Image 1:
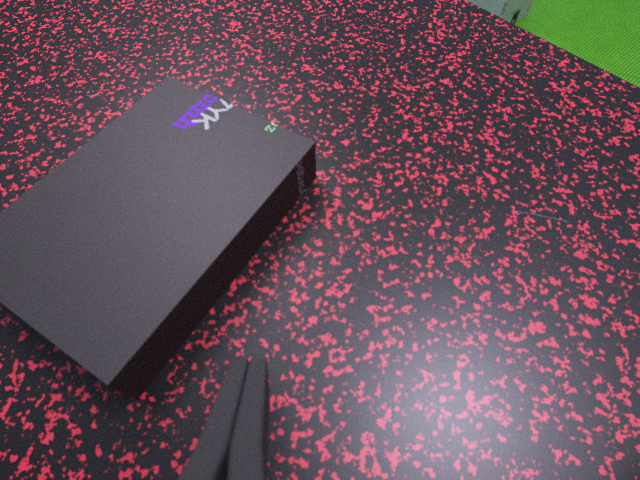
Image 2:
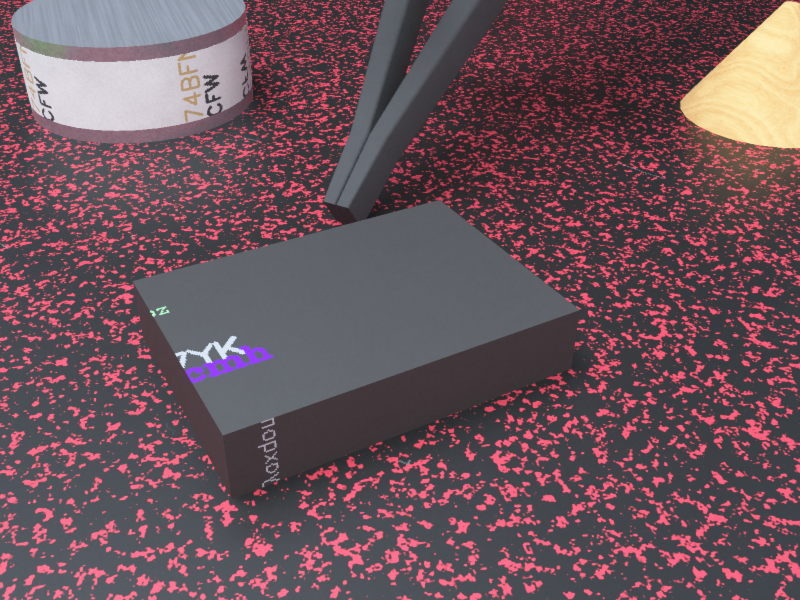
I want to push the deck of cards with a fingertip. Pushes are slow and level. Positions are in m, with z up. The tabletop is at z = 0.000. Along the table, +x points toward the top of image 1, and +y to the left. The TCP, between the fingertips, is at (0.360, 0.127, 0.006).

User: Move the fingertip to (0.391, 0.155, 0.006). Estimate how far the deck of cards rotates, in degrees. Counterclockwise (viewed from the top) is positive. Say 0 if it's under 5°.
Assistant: -9

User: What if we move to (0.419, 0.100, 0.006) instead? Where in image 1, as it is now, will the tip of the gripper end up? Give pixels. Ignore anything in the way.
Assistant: (349, 193)

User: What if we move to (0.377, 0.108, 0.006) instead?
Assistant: (324, 315)

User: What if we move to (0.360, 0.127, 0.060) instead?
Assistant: (190, 290)
